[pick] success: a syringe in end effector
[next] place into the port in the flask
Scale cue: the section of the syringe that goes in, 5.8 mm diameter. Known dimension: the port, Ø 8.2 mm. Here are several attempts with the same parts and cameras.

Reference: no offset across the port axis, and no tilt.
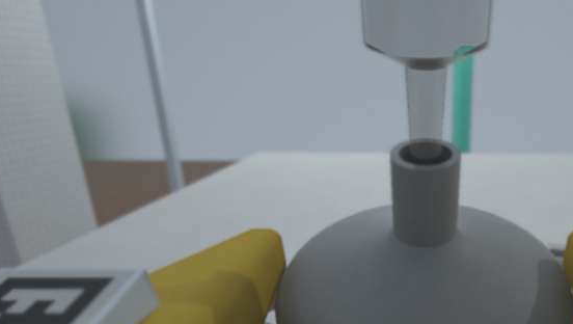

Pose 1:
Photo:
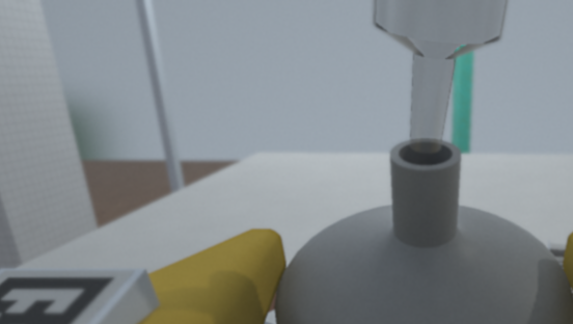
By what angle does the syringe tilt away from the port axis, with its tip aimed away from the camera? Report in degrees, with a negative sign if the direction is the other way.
-2.7
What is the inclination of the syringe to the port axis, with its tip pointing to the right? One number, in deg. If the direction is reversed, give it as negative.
-5.4
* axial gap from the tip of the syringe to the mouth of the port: 2 mm

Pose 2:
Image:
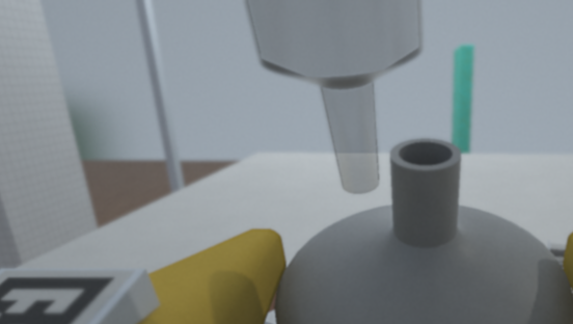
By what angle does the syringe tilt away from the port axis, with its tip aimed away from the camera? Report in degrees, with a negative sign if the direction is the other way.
1.8
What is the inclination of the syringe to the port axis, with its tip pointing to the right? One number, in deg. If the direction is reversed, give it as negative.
2.3
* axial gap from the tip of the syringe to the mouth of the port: 3 mm

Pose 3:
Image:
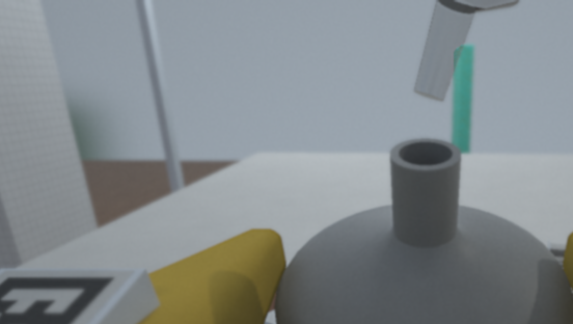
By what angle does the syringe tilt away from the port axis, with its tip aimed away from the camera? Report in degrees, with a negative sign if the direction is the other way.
-26.6
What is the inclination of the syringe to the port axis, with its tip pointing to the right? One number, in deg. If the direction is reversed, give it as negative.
-17.1
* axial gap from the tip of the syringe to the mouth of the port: 8 mm

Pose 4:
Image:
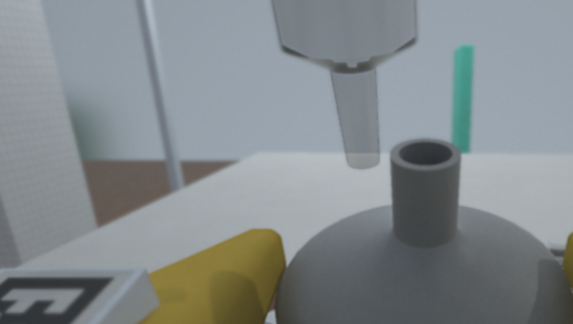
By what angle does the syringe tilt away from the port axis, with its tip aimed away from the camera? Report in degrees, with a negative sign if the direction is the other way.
-1.1
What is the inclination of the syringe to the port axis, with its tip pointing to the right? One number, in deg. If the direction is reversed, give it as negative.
1.7
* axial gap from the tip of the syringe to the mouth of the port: 1 mm

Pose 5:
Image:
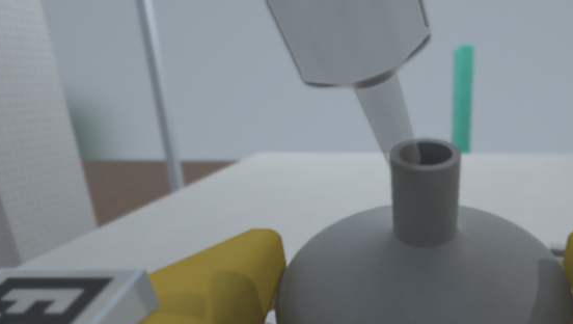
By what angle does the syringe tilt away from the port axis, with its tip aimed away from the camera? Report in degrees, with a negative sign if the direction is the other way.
5.1
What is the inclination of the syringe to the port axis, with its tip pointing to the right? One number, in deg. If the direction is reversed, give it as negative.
16.2
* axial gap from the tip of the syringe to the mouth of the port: 1 mm

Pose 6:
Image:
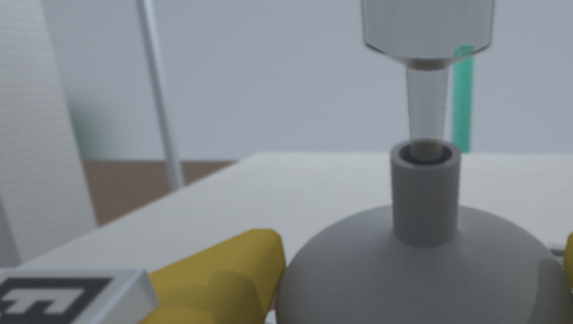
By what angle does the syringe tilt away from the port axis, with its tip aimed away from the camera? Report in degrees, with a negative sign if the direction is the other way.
0.2
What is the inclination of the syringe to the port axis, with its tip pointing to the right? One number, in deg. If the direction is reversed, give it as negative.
-0.1
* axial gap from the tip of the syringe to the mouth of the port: 0 mm

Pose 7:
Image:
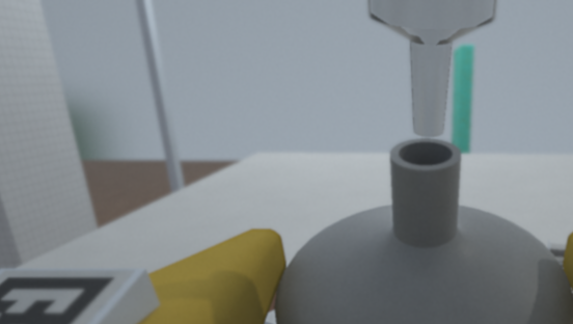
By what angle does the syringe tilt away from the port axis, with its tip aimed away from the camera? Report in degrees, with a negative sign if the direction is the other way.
-0.2
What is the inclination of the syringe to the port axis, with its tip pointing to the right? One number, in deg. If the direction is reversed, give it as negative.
-1.0
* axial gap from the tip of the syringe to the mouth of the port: 3 mm
